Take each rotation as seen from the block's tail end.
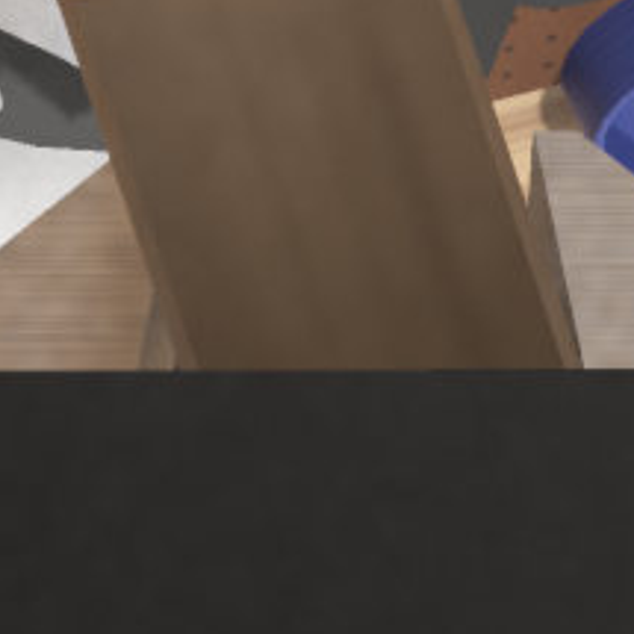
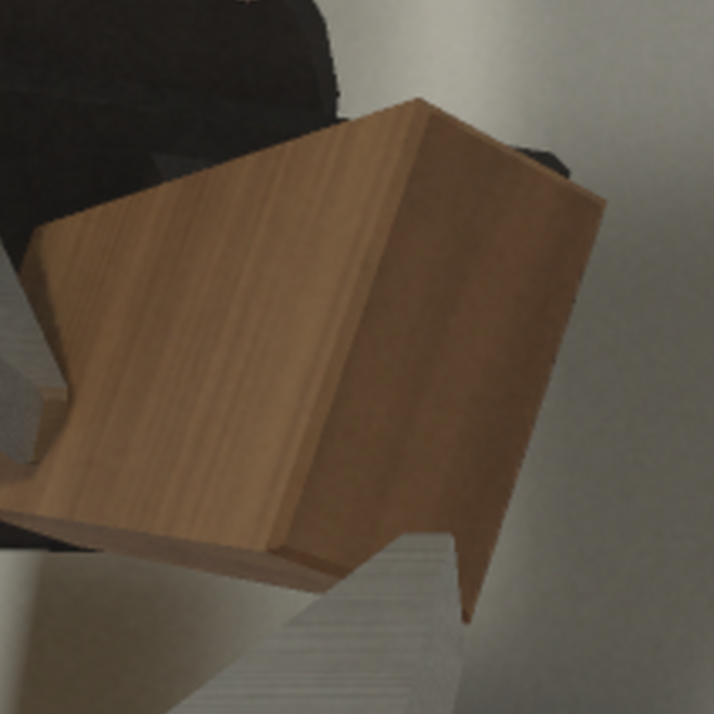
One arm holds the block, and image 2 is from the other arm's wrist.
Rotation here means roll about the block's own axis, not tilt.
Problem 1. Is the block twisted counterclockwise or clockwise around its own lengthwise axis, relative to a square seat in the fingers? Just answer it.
Counterclockwise
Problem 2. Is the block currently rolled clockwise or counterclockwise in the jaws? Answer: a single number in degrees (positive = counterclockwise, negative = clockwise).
18
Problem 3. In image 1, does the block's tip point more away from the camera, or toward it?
Away
